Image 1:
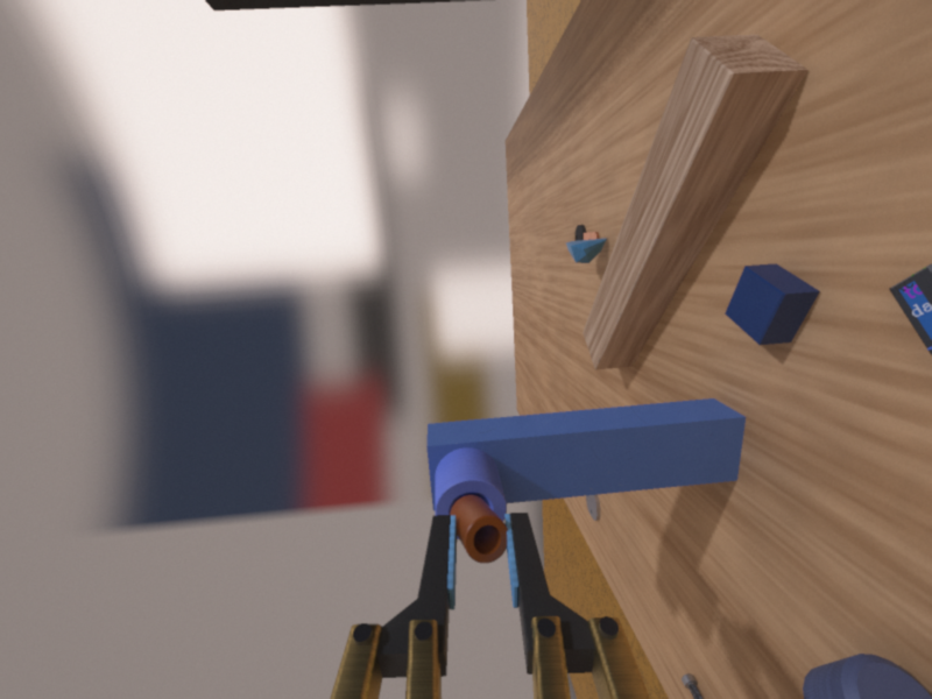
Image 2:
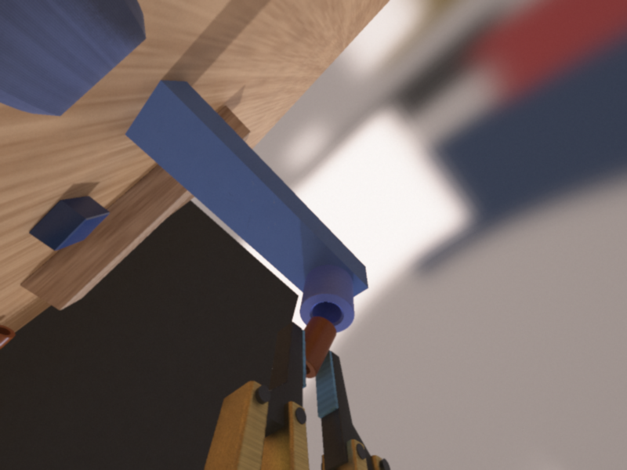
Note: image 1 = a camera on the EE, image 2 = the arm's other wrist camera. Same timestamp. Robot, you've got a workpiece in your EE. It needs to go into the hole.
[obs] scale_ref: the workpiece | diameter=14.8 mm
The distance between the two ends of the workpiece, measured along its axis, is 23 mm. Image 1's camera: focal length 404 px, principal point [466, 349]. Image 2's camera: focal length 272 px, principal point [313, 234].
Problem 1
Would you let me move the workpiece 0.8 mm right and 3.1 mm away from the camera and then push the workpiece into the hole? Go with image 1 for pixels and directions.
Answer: Not yet. Swing the workpiece's rear end 12.0° left and 17.7° away from the camera, pivoting on its tip. Then make that move, and slide it straight in.
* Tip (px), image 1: [469, 515]
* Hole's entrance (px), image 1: [471, 511]
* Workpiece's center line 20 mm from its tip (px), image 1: [485, 536]
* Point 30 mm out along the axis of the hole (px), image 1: [478, 573]
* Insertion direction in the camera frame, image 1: [-0.07, -0.27, 0.96]
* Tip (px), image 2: [322, 327]
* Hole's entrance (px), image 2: [326, 314]
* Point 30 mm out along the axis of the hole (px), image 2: [323, 368]
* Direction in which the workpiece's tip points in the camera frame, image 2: [0.44, -0.48, 0.76]
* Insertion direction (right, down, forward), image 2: [0.09, -0.47, 0.88]
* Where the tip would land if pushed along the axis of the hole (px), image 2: [323, 318]
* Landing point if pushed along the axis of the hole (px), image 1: [468, 504]
